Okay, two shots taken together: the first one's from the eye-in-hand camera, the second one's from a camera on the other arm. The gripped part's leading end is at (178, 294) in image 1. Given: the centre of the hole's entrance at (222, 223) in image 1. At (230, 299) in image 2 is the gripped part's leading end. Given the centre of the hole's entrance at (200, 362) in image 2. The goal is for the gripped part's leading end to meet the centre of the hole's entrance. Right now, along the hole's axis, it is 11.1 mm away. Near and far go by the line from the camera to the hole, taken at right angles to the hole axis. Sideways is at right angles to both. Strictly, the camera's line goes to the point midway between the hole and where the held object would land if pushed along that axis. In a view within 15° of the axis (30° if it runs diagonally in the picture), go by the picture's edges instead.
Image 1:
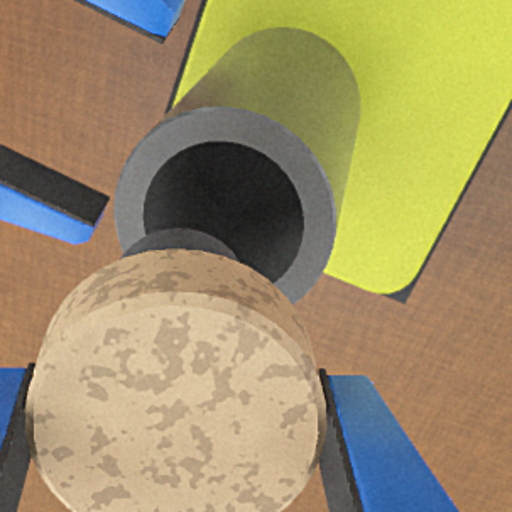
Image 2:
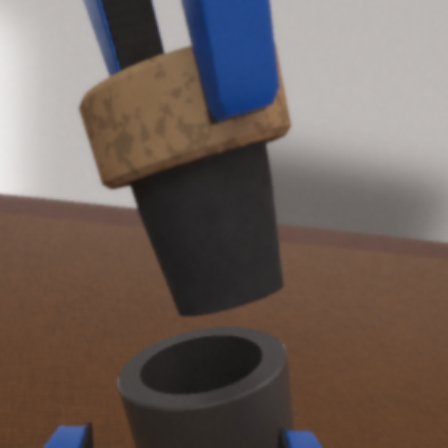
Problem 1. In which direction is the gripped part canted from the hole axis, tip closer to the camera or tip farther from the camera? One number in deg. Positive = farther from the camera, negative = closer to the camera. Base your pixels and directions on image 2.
-11
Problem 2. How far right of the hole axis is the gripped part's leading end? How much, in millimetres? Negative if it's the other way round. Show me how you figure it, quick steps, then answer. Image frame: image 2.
Tip at (230, 299), hole at (200, 362)
Gap along the axis ≈ 11.1 mm
Pushed straight in, it lands at (239, 358)
Its miss has a component of 39.3 px right
Scale that way ≈ 5.53 px/mm
Offset = 39.3 / 5.53 = 7.1 mm
Answer: +7.1
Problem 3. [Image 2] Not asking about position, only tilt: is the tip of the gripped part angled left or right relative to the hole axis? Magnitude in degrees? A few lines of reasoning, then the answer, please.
Tip at (230, 299)
30 mm back along its center line: (181, 103)
If it were straight, that would be at (199, 98)
The difference has a component of 17.3 px left
At about 6.85 px/mm, that's 17.3 / 6.85 = 2.5 mm
Its rear end leans asin(2.5 / 30) = 5° that way, so its tip points right
Answer: Right, 5 degrees
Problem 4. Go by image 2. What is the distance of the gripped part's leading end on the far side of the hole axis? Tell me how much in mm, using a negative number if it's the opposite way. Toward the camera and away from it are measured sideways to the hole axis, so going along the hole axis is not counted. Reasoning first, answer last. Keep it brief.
Image 2: tip at (230, 299), hole at (200, 362)
Image 1: tip at (178, 294), hole at (222, 223)
Let g be the gap along the axis, d the offset away from image 2's camera, and s the offset to the right in image 2
s ≈ 7.1 mm
In image 2 it looks 9.5 mm out along the axis: 0.9 g + 0.43 d - 0.02 s = 9.5
In image 1 it looks -0.7 mm across the axis (right is positive): 1.0 d + 0.05 s = -0.7
Solving: g = 11.2 mm, d = -1.1 mm
Answer: -1.1
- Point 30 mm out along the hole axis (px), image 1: (173, 315)
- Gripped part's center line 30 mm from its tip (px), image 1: (176, 413)
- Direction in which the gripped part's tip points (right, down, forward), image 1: [0.00, -0.51, 0.86]
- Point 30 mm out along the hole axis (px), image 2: (166, 189)
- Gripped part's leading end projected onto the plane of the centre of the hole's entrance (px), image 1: (196, 262)
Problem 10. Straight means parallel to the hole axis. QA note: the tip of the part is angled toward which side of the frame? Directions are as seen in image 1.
Left
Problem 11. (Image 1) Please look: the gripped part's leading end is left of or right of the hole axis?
Left
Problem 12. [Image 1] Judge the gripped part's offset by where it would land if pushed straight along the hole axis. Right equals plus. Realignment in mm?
0.6 mm
